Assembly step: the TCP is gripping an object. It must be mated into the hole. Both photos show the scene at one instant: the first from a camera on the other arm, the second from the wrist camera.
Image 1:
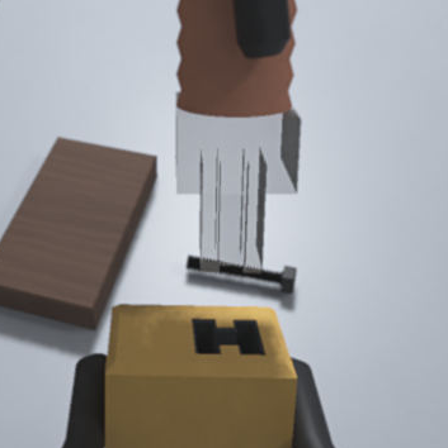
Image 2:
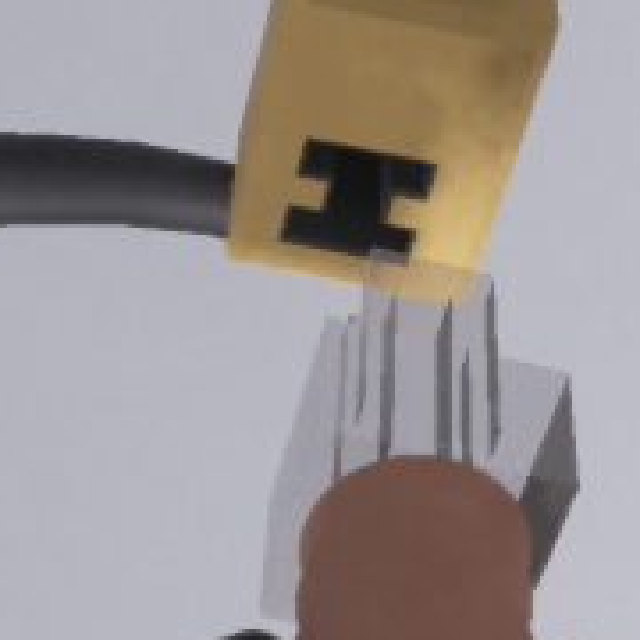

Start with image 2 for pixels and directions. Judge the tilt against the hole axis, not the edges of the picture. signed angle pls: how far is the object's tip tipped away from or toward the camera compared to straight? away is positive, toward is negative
+2°
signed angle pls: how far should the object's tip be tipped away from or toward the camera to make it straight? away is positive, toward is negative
-2°
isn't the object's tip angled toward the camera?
no
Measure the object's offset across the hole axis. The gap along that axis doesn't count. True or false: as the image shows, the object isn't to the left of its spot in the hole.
True
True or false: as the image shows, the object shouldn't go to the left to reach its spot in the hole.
False
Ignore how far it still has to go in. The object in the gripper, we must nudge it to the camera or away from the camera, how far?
To the camera, 1.4 mm.
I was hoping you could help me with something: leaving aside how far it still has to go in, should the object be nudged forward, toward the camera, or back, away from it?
forward
